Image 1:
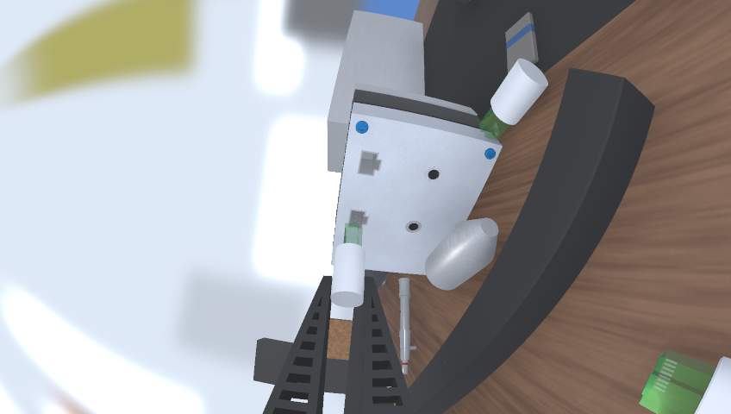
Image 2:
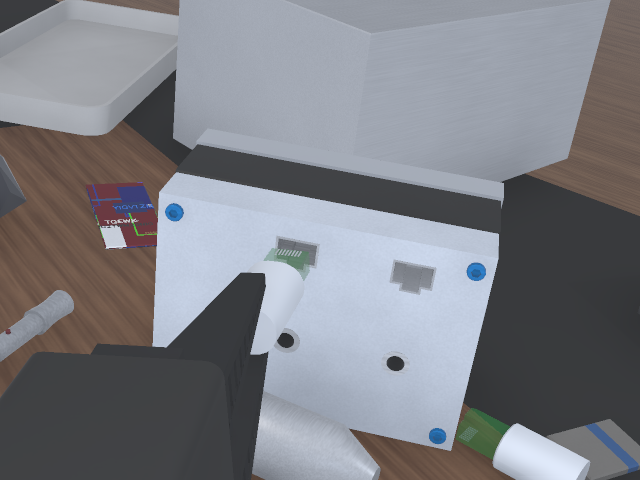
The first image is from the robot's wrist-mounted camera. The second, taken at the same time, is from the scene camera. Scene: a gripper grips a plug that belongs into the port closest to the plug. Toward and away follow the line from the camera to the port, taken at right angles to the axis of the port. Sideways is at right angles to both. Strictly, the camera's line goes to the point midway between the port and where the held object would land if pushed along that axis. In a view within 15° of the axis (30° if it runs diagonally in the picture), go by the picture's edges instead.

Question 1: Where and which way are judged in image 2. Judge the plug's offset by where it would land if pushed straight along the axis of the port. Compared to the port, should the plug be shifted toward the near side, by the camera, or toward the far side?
Toward the far side, 2.0 mm.

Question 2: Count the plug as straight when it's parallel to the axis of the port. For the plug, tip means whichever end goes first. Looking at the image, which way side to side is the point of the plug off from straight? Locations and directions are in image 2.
Right

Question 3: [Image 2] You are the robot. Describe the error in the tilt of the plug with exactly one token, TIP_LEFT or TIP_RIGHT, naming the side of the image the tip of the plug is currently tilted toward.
TIP_RIGHT

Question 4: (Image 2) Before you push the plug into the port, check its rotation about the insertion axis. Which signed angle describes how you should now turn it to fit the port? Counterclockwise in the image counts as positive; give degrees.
-9°

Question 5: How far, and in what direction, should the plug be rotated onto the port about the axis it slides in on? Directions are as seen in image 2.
9 degrees clockwise
